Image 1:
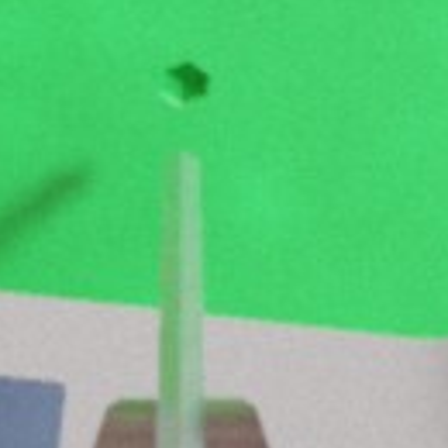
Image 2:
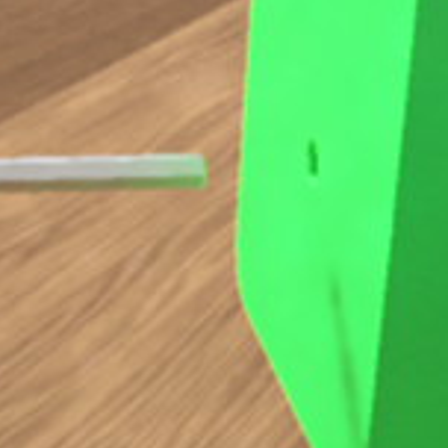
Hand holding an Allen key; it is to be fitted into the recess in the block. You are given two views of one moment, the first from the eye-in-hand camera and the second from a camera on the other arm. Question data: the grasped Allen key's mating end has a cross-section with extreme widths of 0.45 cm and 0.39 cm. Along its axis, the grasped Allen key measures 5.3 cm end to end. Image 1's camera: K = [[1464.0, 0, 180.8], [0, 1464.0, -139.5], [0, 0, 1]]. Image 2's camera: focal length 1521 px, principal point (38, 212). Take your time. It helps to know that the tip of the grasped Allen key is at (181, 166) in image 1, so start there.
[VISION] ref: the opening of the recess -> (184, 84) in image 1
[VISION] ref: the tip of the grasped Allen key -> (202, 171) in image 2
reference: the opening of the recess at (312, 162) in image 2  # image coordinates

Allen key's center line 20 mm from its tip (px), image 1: (181, 284)
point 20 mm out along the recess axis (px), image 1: (185, 181)
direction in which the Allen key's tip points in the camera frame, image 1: [0.00, -0.36, 0.93]
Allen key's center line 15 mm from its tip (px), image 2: (85, 173)
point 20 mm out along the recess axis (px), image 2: (158, 165)
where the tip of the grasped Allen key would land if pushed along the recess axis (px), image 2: (315, 168)
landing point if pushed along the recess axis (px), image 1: (181, 97)
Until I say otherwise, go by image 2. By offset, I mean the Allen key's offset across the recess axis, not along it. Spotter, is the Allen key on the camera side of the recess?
Yes
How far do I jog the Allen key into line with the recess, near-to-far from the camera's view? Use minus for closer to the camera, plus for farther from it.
+2 mm
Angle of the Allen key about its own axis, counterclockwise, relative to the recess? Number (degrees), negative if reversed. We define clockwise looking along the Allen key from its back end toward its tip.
7.8
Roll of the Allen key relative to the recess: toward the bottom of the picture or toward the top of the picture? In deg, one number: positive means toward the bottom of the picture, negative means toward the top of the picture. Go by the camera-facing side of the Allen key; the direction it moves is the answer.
-7.8
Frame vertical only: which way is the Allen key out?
Toward the bottom
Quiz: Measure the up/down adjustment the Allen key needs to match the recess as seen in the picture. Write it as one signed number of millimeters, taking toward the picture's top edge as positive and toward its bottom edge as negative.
+1 mm
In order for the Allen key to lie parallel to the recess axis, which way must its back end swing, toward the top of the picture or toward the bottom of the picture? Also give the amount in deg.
0.0°
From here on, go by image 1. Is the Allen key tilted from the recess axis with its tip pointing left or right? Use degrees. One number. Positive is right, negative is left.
0.0
